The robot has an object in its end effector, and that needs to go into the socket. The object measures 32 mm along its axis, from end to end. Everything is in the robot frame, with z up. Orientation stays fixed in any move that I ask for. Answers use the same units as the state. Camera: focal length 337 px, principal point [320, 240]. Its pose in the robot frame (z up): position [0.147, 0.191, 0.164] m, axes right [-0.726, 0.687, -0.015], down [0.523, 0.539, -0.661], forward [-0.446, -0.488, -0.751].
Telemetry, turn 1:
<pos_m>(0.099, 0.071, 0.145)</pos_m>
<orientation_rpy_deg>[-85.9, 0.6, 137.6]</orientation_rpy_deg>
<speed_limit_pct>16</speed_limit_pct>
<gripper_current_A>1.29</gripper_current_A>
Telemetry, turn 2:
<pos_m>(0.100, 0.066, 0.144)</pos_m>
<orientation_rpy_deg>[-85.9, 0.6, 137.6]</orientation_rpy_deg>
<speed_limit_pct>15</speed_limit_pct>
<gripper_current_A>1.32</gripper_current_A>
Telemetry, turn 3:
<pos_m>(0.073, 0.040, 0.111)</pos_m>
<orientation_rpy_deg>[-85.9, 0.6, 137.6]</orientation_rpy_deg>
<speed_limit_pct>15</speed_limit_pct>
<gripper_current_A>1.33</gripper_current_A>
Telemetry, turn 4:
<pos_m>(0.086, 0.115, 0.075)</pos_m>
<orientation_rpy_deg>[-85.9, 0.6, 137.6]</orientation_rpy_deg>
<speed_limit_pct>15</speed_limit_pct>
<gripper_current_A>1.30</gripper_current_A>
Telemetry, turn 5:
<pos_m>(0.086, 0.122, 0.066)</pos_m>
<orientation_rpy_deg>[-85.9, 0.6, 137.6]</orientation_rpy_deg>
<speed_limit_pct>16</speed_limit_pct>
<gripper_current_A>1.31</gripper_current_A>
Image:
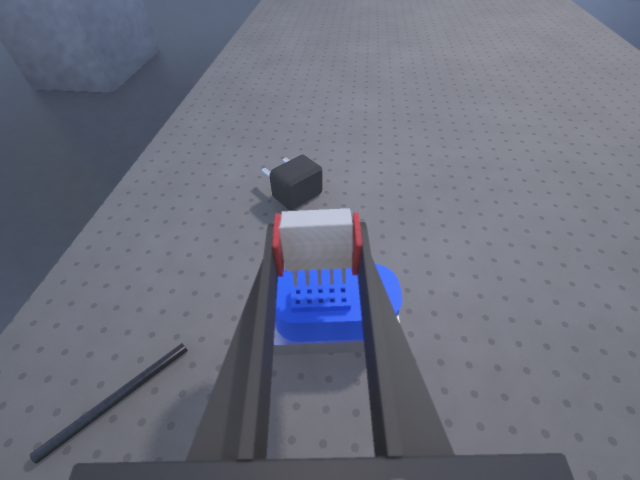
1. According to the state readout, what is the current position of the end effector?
(0.086, 0.122, 0.066)
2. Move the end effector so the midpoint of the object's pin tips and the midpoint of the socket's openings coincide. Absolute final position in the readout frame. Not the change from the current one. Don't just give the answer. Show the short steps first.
Now at (0.086, 0.122, 0.066)
Move by (0.001, 0.001, -0.010)
x: 0.086 + 0.001 = 0.087
y: 0.122 + 0.001 = 0.123
z: 0.066 - 0.010 = 0.056
So: (0.087, 0.123, 0.056)
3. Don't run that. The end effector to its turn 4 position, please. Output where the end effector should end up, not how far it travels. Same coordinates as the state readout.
(0.086, 0.115, 0.075)
